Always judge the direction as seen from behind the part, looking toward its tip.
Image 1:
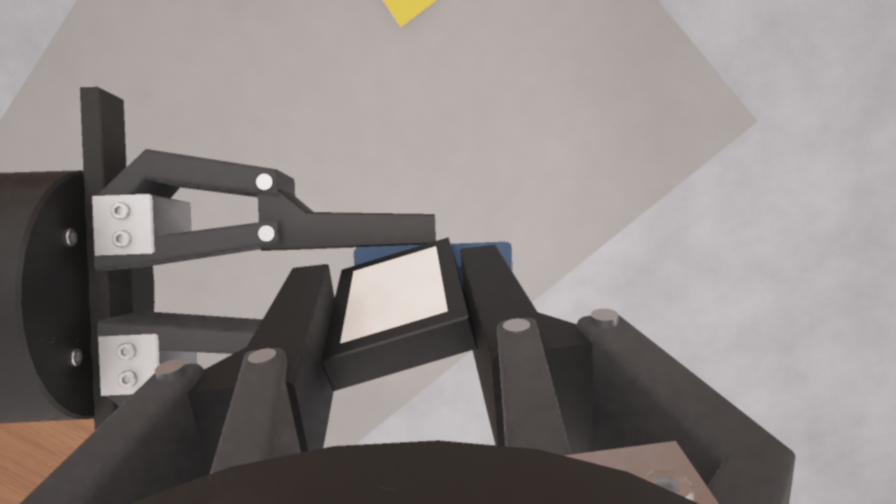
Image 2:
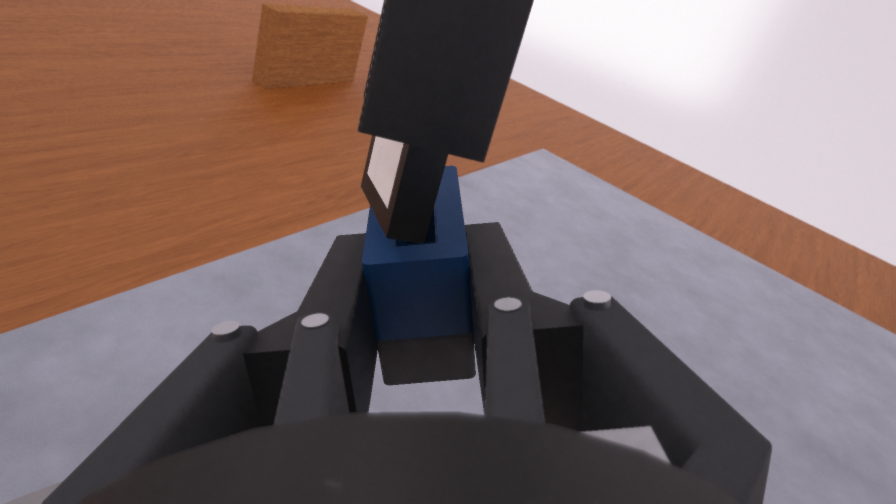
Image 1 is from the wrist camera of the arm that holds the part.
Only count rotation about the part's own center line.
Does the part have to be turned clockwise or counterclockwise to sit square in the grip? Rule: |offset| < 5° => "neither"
Clockwise
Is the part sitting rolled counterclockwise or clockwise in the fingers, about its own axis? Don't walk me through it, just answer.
Counterclockwise
